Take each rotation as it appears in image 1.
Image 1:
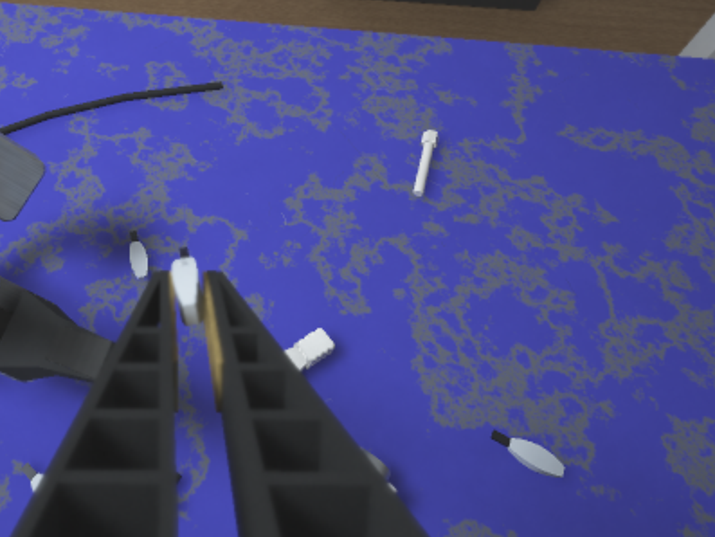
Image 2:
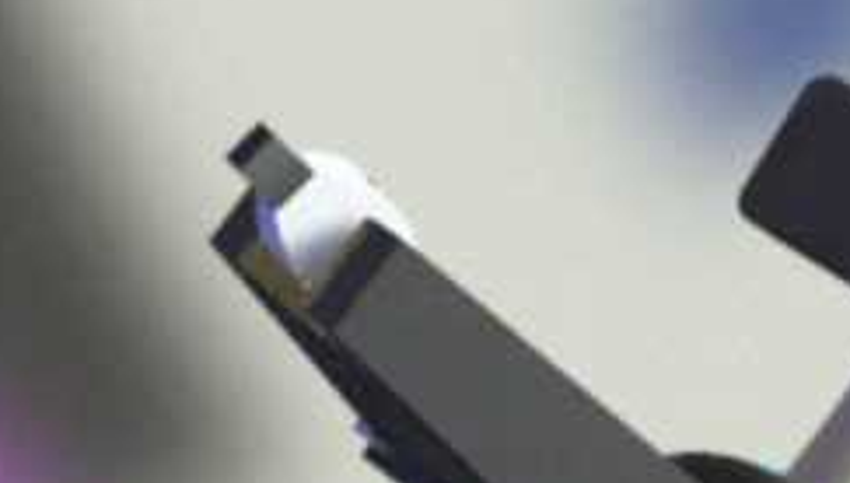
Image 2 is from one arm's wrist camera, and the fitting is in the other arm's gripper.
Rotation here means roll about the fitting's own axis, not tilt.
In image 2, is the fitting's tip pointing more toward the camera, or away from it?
Toward
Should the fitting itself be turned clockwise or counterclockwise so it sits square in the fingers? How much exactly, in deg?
Clockwise, 10 degrees
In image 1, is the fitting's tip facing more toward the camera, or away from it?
Away
